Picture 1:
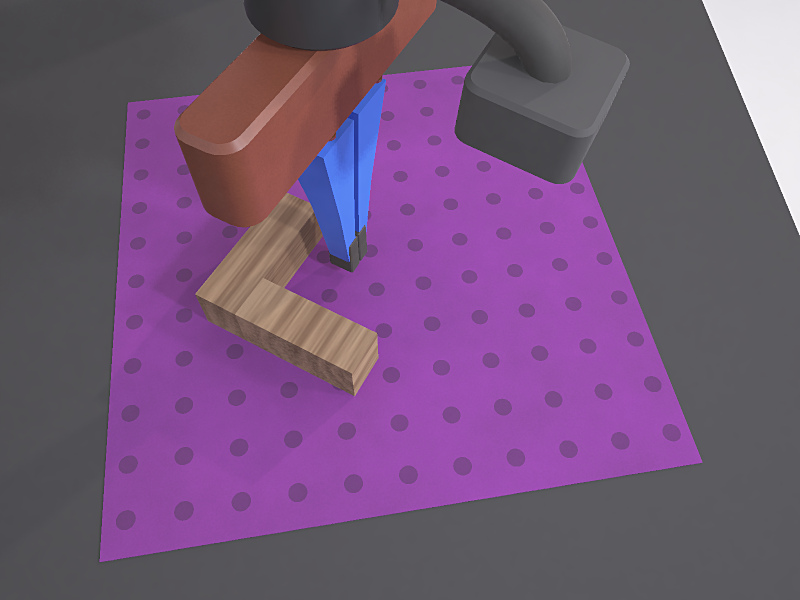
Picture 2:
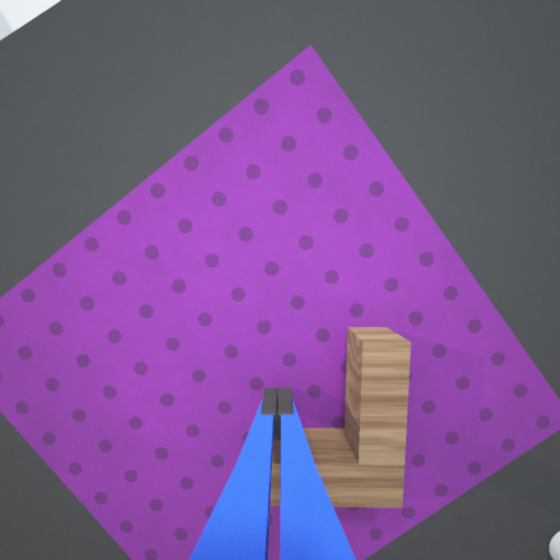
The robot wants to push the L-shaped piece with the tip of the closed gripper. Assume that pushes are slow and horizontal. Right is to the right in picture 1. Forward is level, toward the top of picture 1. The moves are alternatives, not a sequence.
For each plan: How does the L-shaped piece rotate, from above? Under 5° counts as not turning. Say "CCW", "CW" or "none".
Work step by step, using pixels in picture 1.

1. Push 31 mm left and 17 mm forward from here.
Center of mass: (283, 296)
Path: (348, 257) to (290, 230)
Looking along the push, its line passes 38 mm right of the center of mass.
Pushing on the right turns it counterclockwise.
Answer: CCW

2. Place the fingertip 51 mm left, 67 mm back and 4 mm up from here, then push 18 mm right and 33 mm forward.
Center of mass: (283, 296)
Path: (228, 374) to (275, 310)
The line of the push goes through the center of mass.
That leaves almost no lever to turn it.
Answer: none
